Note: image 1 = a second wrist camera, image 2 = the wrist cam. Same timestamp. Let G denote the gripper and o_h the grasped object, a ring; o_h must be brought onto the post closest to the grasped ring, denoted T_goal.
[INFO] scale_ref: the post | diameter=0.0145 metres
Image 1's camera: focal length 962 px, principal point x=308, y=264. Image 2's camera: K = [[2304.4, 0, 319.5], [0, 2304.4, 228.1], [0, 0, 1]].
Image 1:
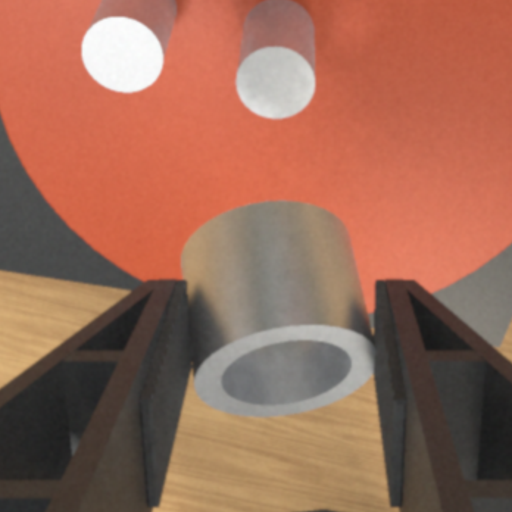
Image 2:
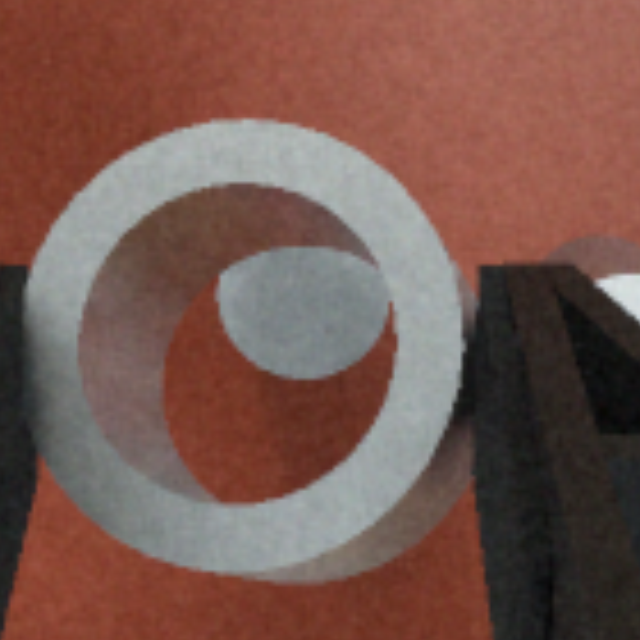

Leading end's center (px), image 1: x=266, y=252
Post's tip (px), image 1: x=275, y=83
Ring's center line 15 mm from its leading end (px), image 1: x=281, y=341
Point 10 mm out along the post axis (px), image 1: x=274, y=109
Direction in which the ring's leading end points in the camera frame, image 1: [-0.16, -0.81, 0.56]
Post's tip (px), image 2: x=303, y=294
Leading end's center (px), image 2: x=299, y=384
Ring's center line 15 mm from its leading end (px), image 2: x=253, y=354
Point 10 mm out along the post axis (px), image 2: x=303, y=315
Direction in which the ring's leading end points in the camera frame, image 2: [0.16, 0.18, 0.97]
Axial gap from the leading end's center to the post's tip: 49.2 mm
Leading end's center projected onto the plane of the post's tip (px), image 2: x=304, y=262
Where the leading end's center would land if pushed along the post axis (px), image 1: x=275, y=96
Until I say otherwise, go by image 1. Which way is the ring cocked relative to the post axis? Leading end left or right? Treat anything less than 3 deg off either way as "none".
Left
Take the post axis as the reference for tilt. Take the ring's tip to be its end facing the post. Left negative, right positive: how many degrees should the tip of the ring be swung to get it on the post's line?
10.7°
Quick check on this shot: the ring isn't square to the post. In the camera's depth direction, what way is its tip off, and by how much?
Toward the camera, 17.9°
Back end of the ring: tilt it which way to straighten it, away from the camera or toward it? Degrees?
Toward the camera, 17.9°
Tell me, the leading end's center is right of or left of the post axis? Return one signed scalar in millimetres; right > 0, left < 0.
0.2
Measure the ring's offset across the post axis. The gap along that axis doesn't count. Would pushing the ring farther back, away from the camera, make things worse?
Yes
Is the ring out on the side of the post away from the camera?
Yes
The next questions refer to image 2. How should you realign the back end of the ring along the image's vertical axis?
Tilt it down
